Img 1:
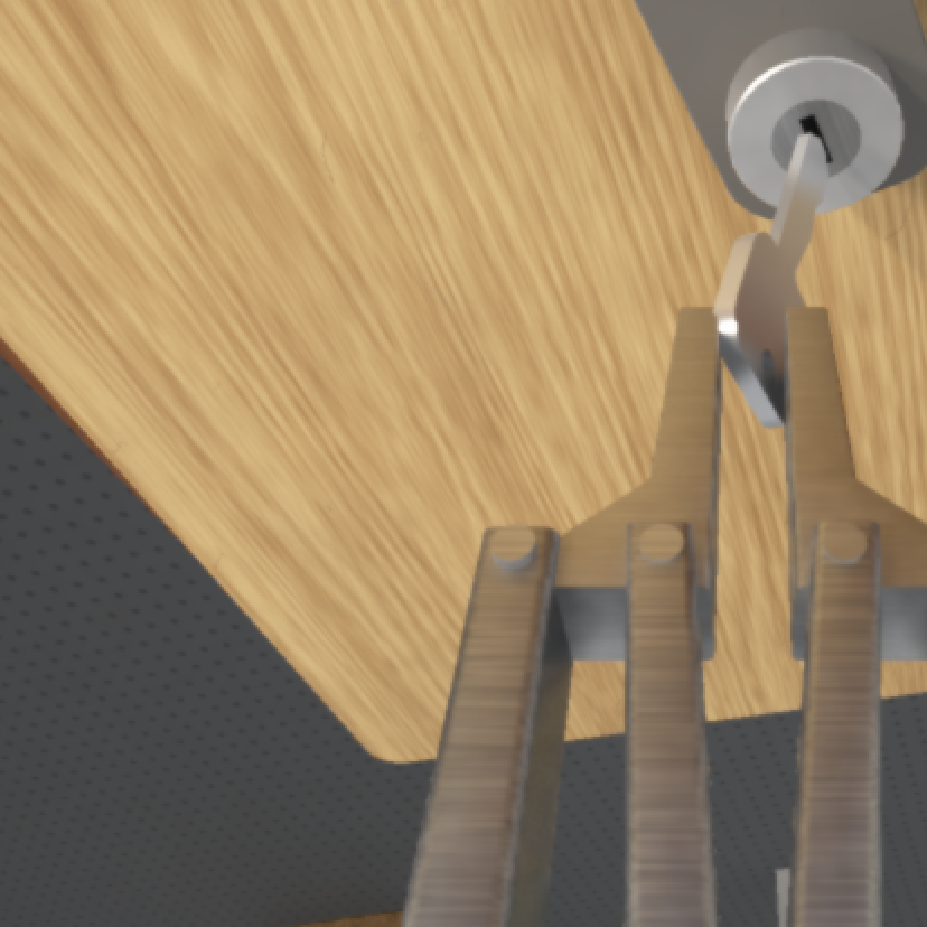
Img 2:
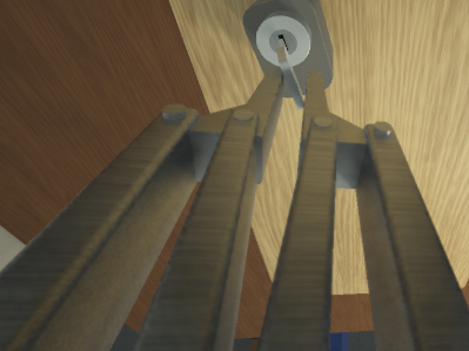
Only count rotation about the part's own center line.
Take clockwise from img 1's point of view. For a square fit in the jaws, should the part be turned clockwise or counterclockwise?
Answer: Clockwise
